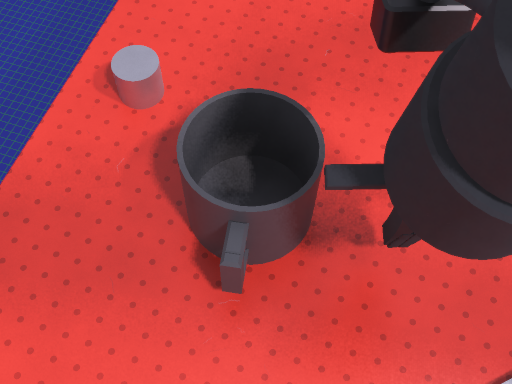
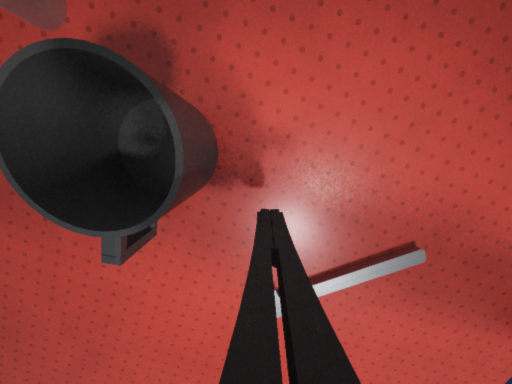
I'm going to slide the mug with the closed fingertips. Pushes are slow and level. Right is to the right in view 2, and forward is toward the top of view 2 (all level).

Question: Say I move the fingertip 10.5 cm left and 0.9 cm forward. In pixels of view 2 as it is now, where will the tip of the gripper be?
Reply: (118, 205)

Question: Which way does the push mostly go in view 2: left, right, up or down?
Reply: left

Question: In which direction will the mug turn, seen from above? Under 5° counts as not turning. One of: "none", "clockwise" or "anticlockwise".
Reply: clockwise

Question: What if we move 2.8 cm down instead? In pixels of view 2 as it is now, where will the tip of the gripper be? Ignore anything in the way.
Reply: (266, 205)

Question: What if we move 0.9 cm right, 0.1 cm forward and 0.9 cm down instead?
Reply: (280, 211)

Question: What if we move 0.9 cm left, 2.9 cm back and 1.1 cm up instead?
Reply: (256, 264)

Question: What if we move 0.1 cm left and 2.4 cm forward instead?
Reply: (268, 183)
